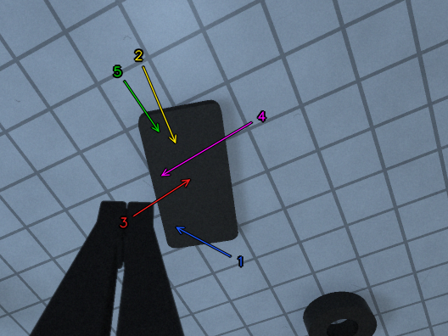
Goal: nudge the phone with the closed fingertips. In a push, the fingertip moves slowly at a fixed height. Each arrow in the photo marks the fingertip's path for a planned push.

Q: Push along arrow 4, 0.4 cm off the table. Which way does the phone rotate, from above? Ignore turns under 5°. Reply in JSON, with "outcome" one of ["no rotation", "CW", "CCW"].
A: {"outcome": "CCW"}
